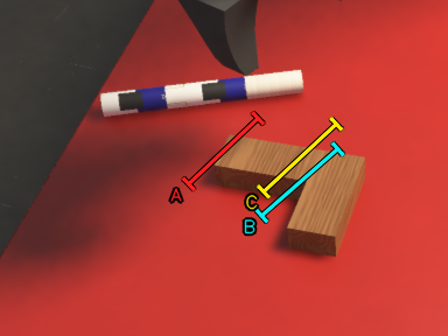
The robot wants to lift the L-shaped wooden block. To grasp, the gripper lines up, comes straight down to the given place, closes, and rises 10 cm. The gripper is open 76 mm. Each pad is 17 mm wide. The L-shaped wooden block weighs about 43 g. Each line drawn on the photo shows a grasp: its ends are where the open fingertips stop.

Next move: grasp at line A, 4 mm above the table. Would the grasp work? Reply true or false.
false
